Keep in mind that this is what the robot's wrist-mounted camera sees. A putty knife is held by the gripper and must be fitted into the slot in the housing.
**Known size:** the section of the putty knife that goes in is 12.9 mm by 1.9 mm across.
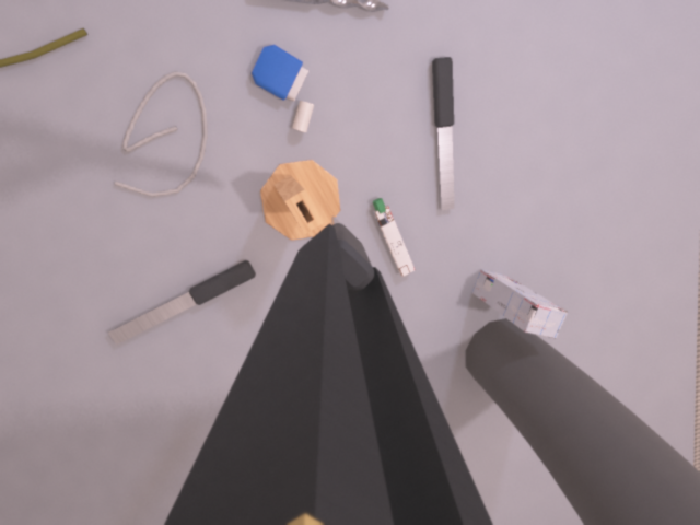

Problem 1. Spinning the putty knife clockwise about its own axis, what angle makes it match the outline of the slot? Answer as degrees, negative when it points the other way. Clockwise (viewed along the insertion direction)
16

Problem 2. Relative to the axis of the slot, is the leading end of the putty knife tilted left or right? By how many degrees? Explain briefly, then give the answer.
Leading end at [340, 224]
50 mm back along its center line: [342, 235]
If it were straight, that would be at [365, 249]
The difference has a component of 22.5 px left
At about 2.13 px/mm, that's 22.5 / 2.13 = 10.6 mm
Its back end leans asin(10.6 / 50) = 12° that way, so its leading end points right
=> 12° right

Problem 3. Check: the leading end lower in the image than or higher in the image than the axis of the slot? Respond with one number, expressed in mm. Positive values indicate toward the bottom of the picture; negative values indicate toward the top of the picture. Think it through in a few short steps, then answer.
Leading end at [340, 224], slot at [305, 212]
Gap along the axis ≈ 66.6 mm
Pushed straight in, it lands at [318, 202]
Its miss has a component of 9.2 px toward the top of the picture
Scale that way ≈ 1.44 px/mm
Offset = 9.2 / 1.44 = 6.4 mm
=> -6.4

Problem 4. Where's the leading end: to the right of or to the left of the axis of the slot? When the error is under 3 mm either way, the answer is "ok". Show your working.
Leading end at [340, 224], slot at [305, 212]
Gap along the axis ≈ 66.6 mm
Pushed straight in, it lands at [318, 202]
Its miss has a component of 13.8 px right
Scale that way ≈ 1.44 px/mm
Offset = 13.8 / 1.44 = 9.6 mm
=> right

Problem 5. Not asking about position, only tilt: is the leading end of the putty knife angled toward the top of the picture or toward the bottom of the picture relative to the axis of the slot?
down

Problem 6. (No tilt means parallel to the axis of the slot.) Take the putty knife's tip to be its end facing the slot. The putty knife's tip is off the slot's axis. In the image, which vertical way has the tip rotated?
Down

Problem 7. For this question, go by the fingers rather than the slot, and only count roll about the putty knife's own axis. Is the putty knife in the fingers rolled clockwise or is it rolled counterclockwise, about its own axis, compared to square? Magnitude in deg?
0°

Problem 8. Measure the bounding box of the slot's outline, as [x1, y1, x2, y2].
[295, 200, 314, 223]

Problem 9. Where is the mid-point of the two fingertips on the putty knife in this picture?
[340, 258]

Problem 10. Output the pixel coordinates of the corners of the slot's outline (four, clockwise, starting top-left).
[295, 204], [302, 200], [314, 220], [307, 223]

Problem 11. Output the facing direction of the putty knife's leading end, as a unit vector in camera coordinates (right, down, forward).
[-0.03, -0.17, 0.98]
